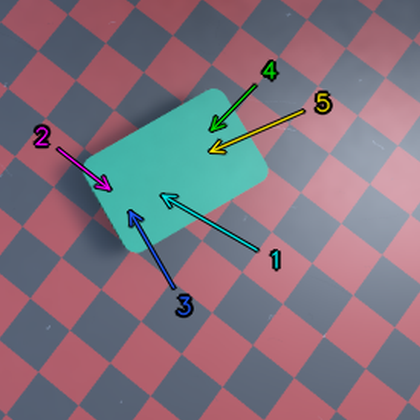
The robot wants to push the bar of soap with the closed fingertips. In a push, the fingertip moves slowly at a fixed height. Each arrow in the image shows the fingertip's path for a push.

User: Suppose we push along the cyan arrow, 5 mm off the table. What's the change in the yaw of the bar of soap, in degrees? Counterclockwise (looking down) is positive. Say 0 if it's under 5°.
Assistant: -33

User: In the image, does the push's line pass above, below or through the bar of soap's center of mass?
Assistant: Below it

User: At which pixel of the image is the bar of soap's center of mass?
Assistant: [172, 170]

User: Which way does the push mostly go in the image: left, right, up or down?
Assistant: left
